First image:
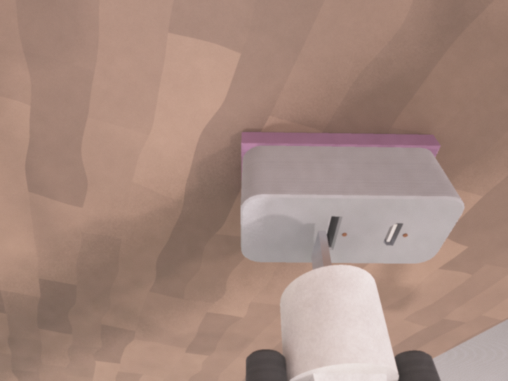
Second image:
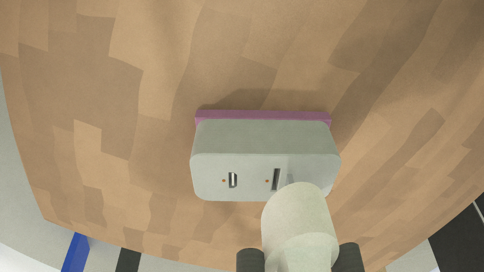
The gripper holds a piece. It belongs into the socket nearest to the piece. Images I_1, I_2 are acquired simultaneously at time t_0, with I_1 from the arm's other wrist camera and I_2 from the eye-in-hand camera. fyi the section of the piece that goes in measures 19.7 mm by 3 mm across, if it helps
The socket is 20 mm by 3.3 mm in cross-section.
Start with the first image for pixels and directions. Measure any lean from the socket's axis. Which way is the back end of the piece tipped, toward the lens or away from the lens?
Away from the lens

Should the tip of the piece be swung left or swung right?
It should be swung left.

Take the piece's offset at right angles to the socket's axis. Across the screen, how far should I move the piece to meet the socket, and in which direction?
6.1 mm to the right

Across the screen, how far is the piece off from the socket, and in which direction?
6.1 mm to the left

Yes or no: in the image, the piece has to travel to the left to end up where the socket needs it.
No
